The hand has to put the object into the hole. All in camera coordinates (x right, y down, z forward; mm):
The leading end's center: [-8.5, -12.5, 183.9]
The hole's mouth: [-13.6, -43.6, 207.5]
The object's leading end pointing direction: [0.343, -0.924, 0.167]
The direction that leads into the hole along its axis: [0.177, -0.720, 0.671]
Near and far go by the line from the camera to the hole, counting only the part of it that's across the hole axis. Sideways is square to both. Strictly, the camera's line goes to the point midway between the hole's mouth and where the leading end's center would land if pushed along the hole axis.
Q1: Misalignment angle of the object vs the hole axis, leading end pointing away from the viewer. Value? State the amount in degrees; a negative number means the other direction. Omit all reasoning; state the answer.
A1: -33
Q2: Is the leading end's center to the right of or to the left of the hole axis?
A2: Right
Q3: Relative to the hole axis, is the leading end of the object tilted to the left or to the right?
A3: Right
